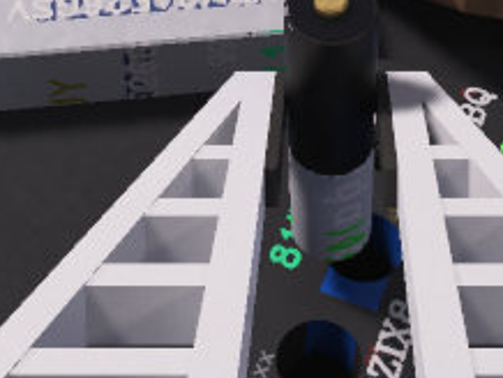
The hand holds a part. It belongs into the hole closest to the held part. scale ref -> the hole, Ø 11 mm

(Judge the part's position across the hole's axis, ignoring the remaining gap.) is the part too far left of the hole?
yes
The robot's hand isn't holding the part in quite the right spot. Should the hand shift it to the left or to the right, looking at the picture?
It should shift it to the right.
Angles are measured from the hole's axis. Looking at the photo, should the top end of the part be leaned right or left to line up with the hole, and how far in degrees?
Right, 3°
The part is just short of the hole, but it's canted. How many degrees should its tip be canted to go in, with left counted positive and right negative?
+3°
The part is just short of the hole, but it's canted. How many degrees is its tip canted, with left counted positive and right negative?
-3°
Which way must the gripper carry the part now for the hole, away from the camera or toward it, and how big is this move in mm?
Away from the camera, 2.1 mm.
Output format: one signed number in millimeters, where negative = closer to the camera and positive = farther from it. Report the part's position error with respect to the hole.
-2.1
